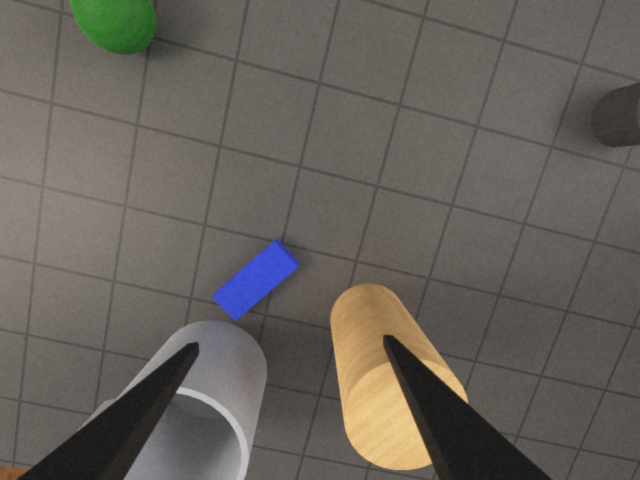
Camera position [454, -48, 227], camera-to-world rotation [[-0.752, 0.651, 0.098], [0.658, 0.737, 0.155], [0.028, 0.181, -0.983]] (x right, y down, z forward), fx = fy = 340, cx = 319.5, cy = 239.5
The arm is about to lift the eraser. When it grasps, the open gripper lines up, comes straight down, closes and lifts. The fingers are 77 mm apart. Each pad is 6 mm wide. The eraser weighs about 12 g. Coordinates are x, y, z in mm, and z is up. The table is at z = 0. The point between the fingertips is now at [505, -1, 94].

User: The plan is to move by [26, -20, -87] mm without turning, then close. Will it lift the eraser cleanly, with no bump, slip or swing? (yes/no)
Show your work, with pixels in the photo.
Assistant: Open fingertips: [191, 287] and [307, 283]
Their height above the table: 8 mm
Way in: clear.
The fingers overlap it by 5 mm from their tips.
Width at the pads: 41 mm
Once gripped, the pads press on it about 20° from head-on.
Weight: about 12 g
Center of mass: [256, 279], 6 mm horizontally from the middle of where it's gripped
The pads can hold that.
Answer: yes
